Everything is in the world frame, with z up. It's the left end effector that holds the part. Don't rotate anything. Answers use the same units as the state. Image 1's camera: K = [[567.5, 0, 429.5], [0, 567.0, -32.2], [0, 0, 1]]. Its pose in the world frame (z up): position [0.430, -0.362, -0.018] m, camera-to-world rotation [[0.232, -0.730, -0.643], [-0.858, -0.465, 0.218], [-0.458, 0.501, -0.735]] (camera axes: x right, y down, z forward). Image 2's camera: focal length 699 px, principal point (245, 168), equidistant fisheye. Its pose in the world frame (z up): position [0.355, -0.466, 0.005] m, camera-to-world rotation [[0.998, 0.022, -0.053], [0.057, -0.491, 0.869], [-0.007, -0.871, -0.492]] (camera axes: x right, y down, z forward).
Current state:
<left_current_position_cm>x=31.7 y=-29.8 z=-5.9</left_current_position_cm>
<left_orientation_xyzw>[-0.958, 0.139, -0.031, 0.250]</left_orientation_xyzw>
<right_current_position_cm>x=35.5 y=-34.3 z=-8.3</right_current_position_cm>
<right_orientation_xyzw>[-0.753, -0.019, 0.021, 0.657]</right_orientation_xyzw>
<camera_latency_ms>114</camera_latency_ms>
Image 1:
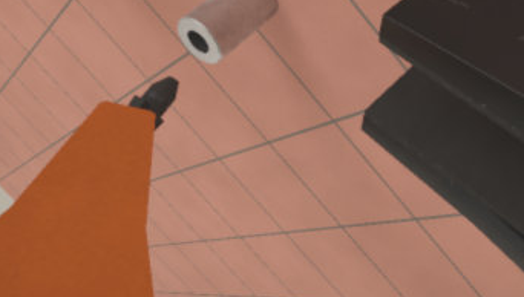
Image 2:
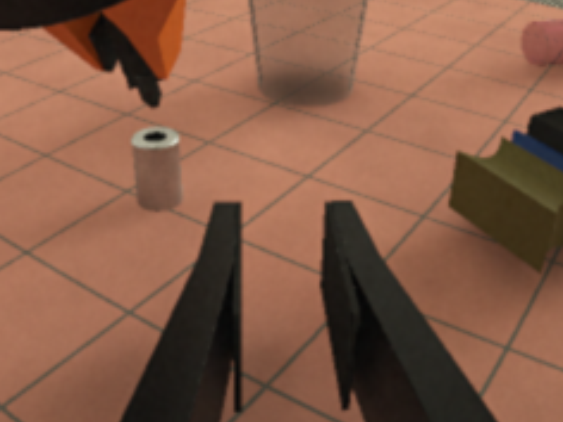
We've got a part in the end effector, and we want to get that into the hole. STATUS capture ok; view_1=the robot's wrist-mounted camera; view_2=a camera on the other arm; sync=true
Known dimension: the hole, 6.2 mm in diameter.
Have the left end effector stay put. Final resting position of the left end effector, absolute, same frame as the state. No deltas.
x=31.7 y=-29.8 z=-5.9
